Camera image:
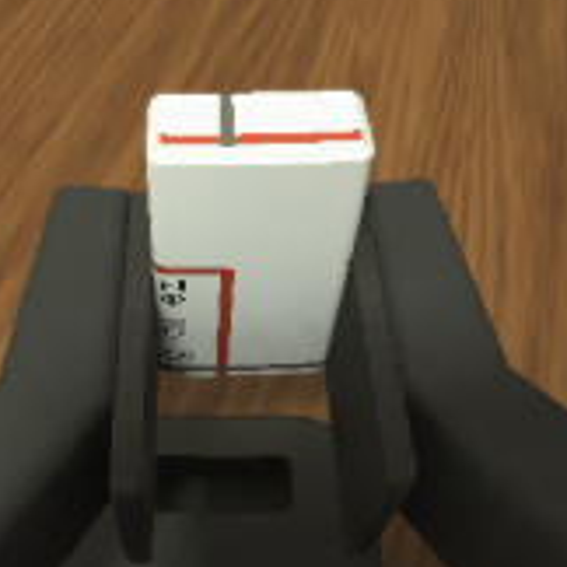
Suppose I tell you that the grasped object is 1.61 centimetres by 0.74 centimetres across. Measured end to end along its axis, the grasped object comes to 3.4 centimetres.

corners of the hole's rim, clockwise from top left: (152, 454), (291, 454), (293, 512), (147, 511)
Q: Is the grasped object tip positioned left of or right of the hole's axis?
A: right
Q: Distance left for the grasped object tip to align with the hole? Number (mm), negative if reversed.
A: 2.6
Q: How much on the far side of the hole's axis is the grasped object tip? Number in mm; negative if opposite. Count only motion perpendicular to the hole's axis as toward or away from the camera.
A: 5.9
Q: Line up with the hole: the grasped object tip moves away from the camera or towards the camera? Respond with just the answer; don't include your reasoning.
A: towards
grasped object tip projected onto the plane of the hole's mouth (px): (241, 443)
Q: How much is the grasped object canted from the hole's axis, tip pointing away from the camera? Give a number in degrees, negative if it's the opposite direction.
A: 0
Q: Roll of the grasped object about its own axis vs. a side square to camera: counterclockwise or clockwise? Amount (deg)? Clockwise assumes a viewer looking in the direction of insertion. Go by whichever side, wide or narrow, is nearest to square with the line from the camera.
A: counterclockwise, 6°
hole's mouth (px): (220, 484)
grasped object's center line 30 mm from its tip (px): (257, 154)
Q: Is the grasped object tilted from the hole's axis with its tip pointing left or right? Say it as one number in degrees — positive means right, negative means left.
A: -3
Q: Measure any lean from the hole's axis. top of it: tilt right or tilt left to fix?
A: left
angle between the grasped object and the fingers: 90°
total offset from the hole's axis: 6.4 mm
